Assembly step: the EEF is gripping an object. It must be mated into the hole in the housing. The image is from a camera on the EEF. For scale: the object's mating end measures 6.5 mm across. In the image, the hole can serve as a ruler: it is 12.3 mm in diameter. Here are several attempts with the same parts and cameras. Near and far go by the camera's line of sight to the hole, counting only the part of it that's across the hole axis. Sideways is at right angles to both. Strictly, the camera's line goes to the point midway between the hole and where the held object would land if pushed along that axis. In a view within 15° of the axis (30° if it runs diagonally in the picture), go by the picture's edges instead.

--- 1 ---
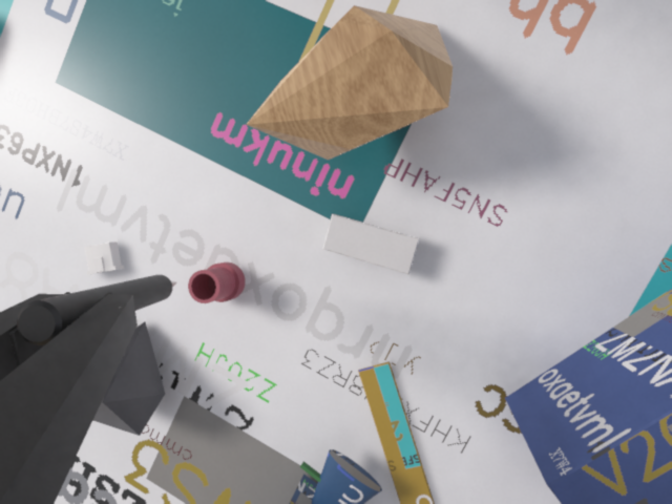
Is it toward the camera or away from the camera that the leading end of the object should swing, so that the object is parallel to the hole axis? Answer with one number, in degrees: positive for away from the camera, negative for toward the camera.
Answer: -11

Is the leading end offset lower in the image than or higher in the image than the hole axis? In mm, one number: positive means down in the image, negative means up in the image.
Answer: -4.4

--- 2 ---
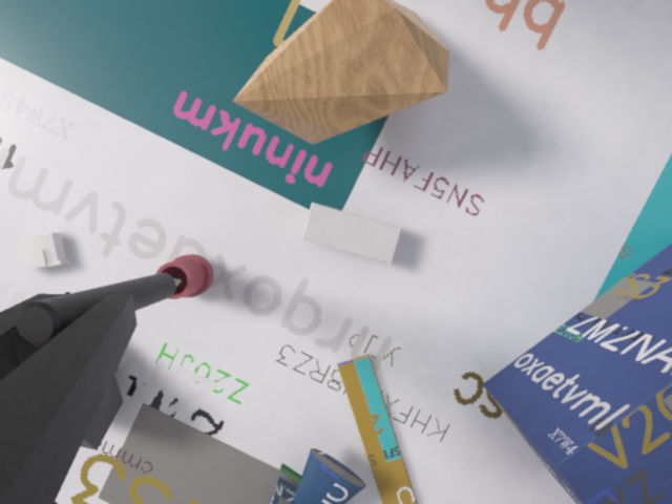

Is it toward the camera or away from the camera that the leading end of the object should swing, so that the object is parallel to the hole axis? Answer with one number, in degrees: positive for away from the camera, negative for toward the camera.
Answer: 0

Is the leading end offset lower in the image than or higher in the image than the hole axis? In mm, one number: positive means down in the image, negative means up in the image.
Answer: 0.9

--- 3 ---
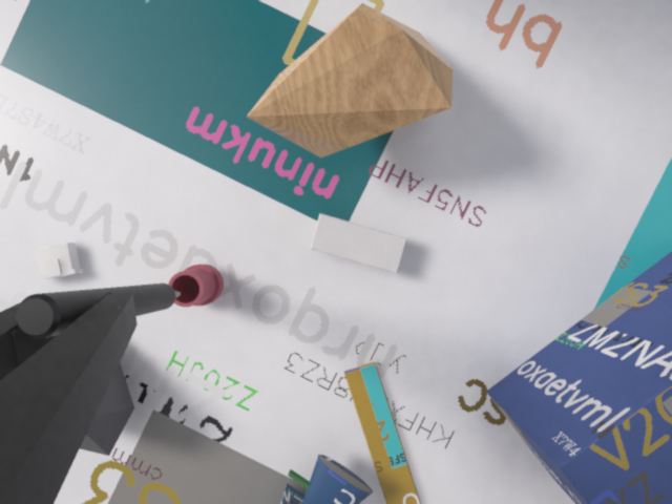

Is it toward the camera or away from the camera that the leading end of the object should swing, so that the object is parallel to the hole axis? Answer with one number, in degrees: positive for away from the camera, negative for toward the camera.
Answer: -1

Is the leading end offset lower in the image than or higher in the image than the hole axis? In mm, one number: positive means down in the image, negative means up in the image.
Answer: 1.1

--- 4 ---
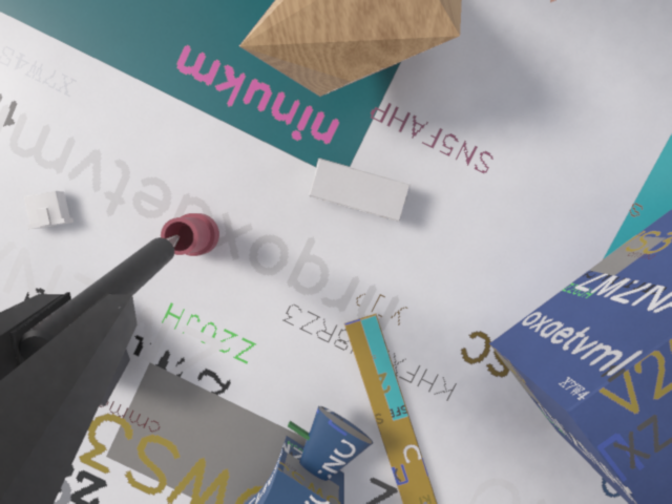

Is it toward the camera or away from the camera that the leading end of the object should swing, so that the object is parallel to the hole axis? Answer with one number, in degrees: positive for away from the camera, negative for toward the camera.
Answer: 2

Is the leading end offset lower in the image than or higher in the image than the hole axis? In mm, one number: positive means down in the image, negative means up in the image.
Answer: 0.0

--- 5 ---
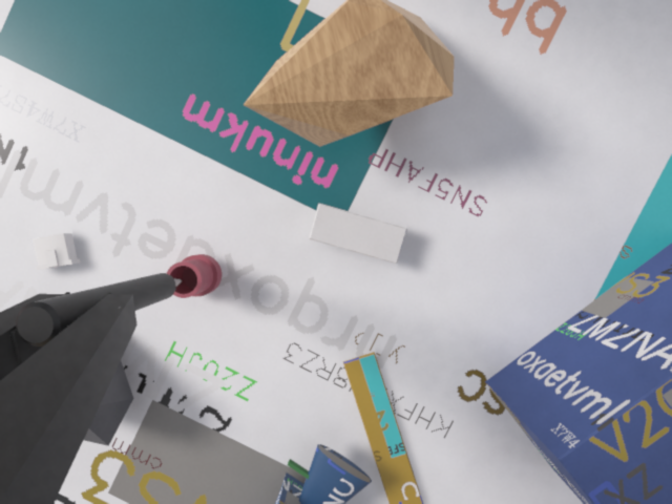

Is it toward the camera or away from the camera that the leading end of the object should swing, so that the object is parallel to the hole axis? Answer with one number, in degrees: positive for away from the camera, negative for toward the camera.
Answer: 0

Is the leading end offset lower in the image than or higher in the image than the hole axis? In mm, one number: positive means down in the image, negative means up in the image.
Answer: 0.0

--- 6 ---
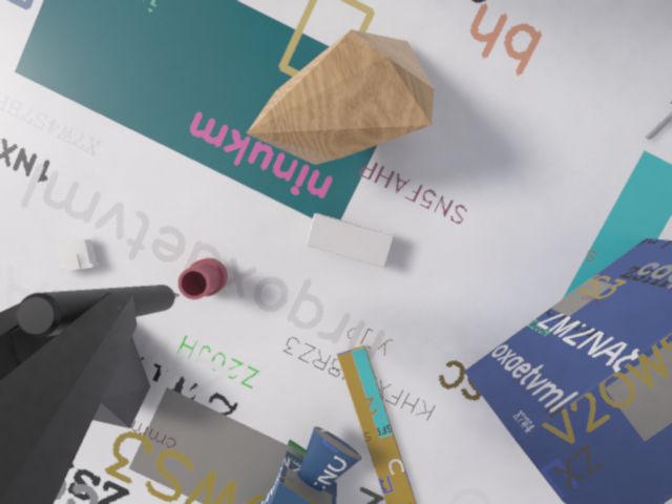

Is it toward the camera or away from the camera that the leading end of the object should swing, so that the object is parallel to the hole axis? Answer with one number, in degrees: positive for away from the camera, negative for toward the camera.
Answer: -4

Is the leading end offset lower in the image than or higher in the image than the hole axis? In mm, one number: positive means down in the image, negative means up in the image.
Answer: 1.6

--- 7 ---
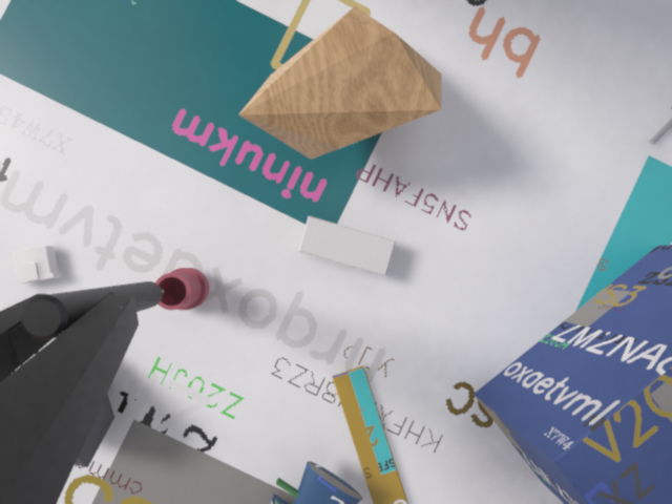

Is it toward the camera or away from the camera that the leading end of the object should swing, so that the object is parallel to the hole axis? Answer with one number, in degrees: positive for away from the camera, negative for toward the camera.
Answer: -2

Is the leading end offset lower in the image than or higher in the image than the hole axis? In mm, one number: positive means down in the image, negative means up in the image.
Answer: -0.7

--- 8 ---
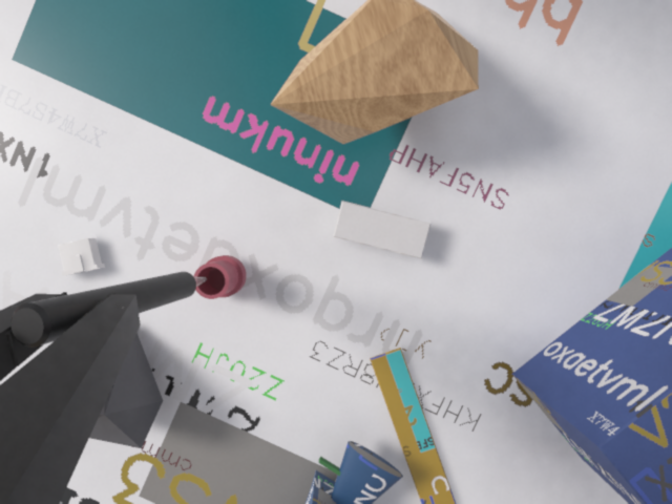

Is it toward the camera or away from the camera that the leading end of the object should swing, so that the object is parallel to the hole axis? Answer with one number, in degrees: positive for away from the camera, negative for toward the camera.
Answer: 8

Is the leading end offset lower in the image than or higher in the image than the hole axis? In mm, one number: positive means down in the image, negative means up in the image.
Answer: -1.6
